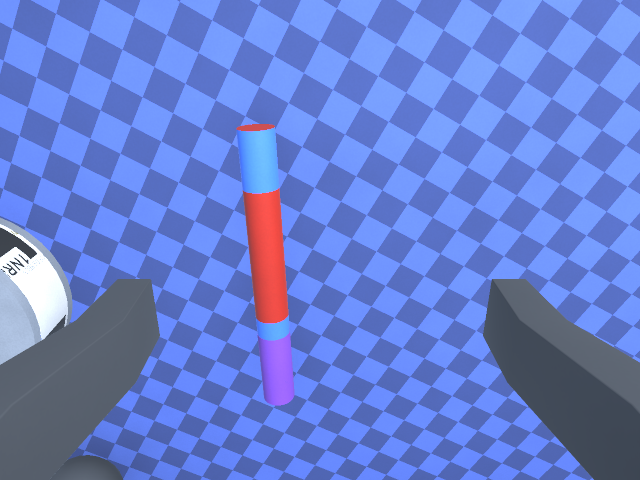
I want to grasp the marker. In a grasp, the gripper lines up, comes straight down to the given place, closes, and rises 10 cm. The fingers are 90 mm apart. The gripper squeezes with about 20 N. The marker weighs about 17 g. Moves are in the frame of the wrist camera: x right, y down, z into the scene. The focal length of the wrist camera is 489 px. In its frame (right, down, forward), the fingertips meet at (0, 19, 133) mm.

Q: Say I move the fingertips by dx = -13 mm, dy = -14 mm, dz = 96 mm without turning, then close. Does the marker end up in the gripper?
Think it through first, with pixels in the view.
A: Open fingertips: (196, 248) and (388, 248)
Their height above the table: 4 mm
Way in: clear.
The fingers overlap it by 12 mm from their tips.
Width at the pads: 17 mm
Once gripped, the pads press on it head-on.
Weight: about 17 g
Center of mass: (268, 278), 13 mm horizontally from the middle of where it's gripped
The pads can hold that.
Answer: Yes.

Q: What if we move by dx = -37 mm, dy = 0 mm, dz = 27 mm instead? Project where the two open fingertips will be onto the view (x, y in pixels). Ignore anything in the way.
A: (69, 296) and (344, 296)

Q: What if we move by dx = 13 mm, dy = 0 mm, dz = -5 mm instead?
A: (198, 311) and (542, 311)
